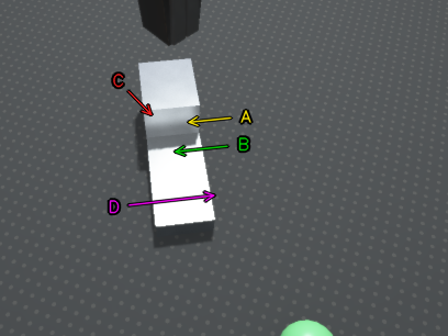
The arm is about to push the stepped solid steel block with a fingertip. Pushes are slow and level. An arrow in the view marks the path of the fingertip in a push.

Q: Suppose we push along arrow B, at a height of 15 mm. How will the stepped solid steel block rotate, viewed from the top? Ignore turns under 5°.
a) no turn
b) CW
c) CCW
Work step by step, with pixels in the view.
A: The push goes from (227, 146) to (175, 151).
In the view, it goes mostly left.
The center of mass is at (172, 131).
The push's line passes below the center of mass.
Pushing left, below the center of mass, turns it clockwise.
Answer: b
